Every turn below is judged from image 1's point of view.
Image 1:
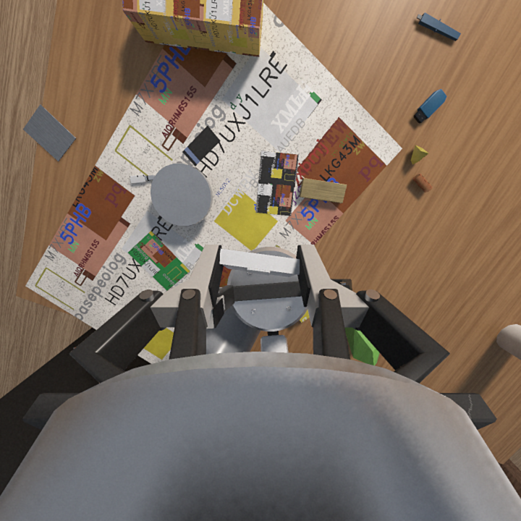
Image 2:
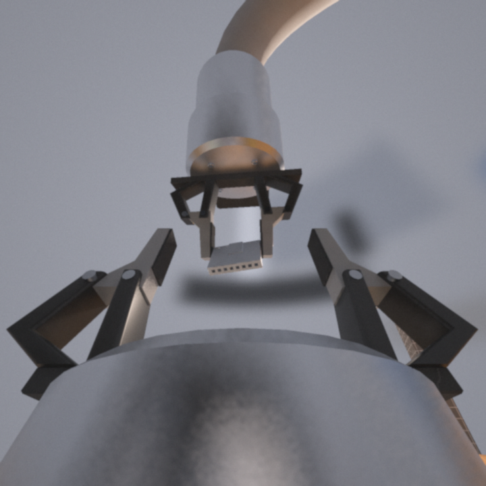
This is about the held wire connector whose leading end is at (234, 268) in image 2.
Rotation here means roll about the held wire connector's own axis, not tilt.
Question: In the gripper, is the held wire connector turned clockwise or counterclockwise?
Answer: Clockwise

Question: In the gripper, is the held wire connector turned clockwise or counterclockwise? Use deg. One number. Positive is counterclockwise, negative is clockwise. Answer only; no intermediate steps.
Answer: -8
